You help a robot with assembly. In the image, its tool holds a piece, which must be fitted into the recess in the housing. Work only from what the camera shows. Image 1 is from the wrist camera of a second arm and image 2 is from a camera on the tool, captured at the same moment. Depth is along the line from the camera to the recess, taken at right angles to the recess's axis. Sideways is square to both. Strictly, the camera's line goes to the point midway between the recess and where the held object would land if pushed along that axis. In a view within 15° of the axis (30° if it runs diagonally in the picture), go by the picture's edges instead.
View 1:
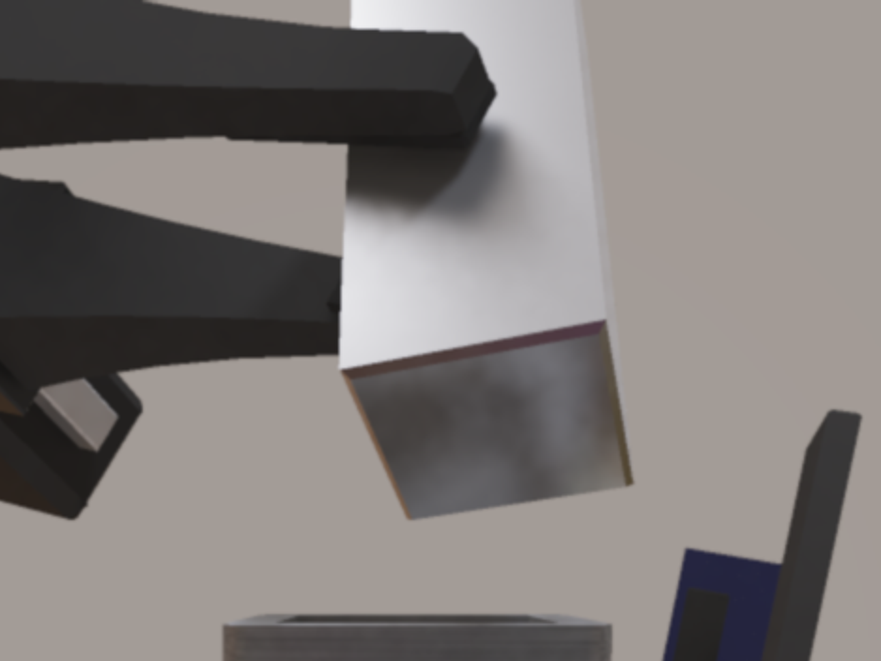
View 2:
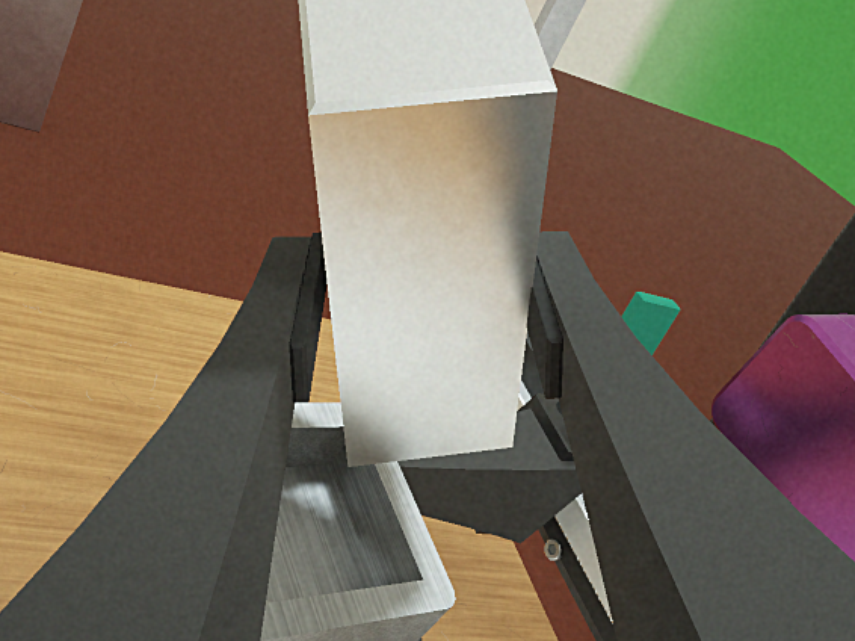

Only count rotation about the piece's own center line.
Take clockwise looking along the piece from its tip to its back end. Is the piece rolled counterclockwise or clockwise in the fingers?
clockwise

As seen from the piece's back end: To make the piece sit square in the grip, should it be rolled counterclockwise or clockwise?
clockwise

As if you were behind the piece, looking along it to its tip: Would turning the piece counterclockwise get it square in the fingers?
no
